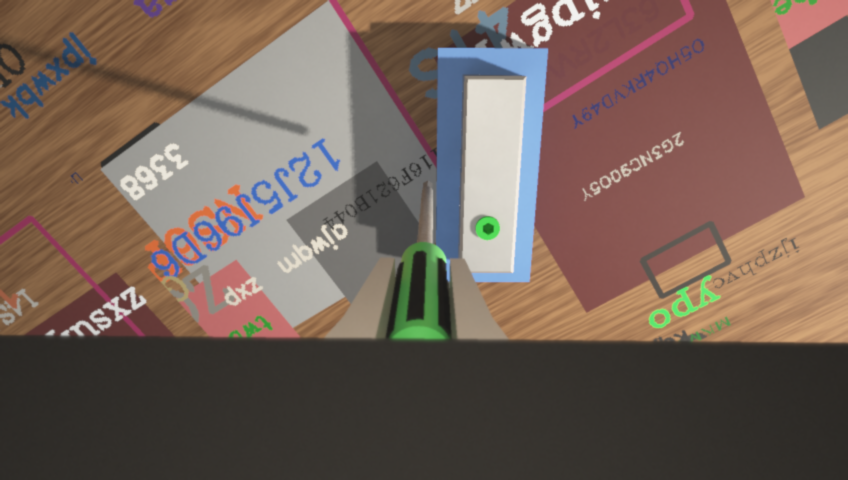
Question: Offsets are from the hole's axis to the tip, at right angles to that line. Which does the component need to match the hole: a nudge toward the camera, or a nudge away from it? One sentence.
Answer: It needs a nudge away from the camera.
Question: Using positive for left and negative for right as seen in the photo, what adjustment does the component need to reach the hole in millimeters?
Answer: -21 mm
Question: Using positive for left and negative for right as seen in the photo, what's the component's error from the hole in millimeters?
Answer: +21 mm
